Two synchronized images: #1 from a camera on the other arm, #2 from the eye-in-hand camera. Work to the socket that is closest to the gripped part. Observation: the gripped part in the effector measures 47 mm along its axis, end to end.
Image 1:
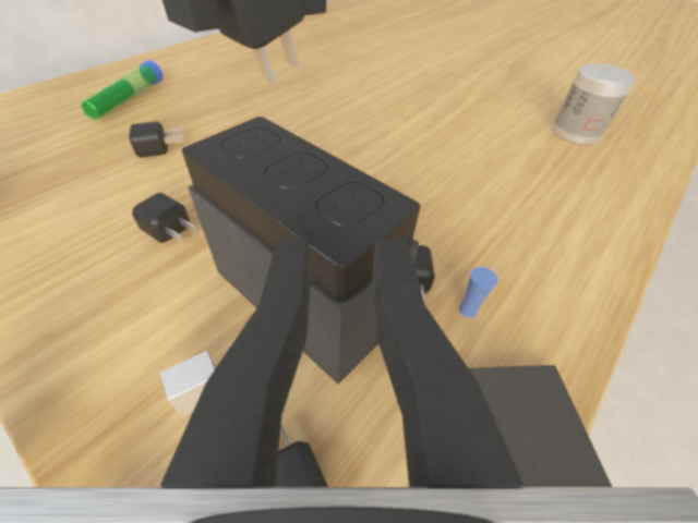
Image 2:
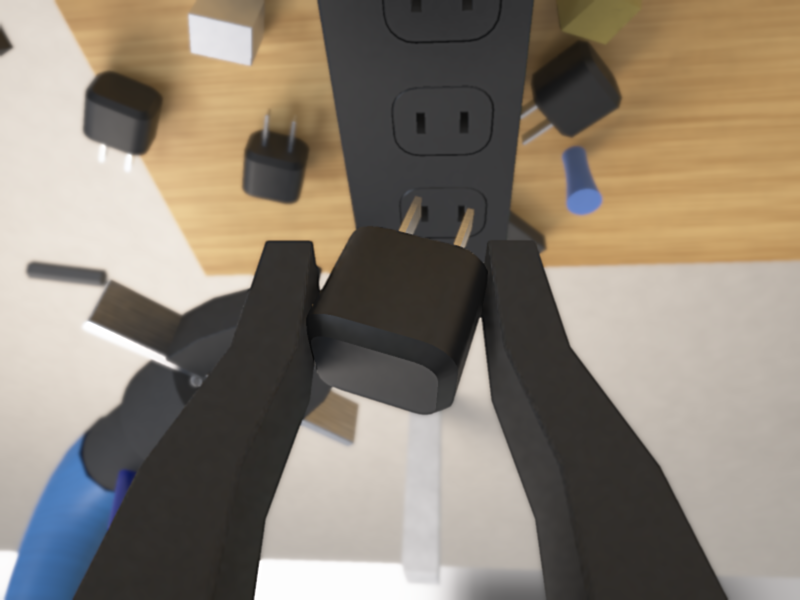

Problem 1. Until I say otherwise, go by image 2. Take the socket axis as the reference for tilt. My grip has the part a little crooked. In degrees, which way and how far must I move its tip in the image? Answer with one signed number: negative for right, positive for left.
16°
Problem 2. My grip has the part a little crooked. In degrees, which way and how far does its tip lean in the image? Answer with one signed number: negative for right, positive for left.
-16°
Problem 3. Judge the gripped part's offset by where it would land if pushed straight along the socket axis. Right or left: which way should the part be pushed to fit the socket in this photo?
It should be pushed to the left.
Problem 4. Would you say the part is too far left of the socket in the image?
No
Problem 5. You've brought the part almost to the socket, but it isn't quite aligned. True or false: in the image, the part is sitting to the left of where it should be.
False
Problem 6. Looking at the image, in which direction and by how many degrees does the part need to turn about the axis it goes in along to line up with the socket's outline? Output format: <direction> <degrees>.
counterclockwise 3
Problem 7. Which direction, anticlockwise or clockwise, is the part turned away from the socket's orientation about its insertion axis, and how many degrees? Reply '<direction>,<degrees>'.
clockwise,3
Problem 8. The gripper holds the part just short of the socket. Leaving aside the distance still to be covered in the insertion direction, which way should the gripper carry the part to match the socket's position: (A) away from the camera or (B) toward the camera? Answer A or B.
A
